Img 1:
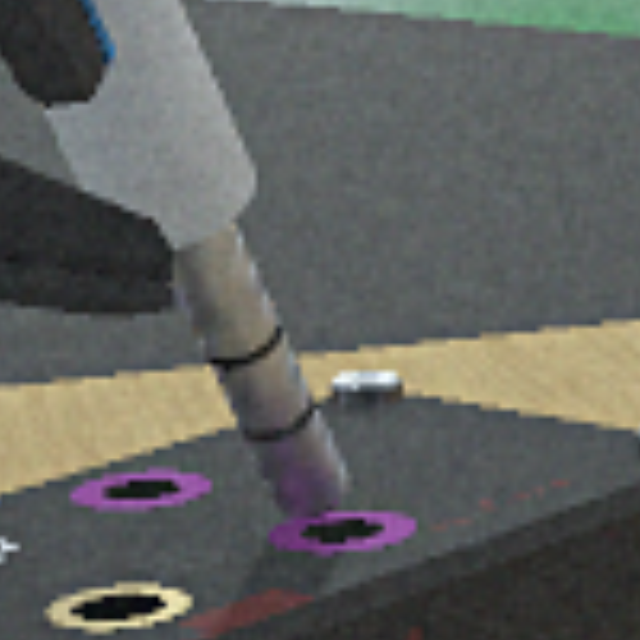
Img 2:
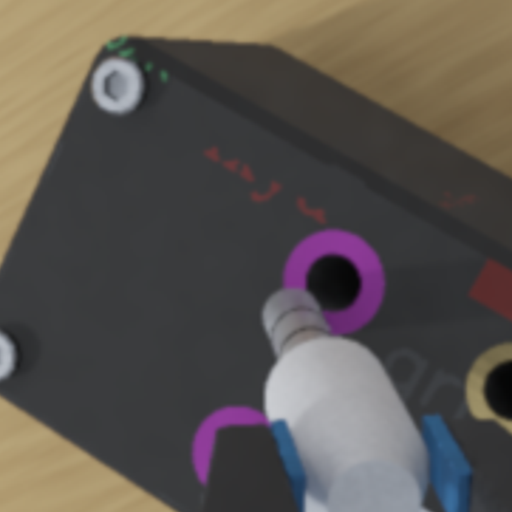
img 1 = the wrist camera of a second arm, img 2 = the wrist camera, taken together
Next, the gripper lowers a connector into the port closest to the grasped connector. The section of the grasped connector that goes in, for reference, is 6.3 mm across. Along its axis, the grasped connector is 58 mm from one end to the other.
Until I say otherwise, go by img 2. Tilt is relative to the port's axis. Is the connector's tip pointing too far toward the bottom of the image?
No
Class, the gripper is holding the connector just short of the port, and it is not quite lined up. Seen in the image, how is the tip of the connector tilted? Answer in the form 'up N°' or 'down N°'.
up 17°
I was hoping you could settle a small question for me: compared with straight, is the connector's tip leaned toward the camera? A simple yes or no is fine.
No
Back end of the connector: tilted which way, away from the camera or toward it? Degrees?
Toward the camera, 22°
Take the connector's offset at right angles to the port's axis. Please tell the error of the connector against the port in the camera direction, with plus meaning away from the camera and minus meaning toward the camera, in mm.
+5.6 mm
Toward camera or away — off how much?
5.6 mm away from the camera.
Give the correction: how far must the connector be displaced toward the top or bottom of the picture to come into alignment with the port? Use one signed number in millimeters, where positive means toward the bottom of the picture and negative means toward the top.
-1.6 mm
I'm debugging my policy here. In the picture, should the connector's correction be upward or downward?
Upward
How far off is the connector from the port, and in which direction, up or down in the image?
1.6 mm down
